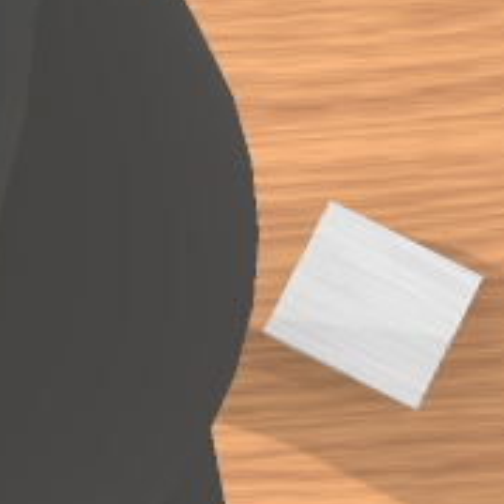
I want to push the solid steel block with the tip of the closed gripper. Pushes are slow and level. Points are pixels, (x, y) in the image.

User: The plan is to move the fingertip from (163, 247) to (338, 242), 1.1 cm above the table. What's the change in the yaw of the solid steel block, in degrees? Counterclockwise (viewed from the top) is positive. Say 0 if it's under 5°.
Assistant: -20
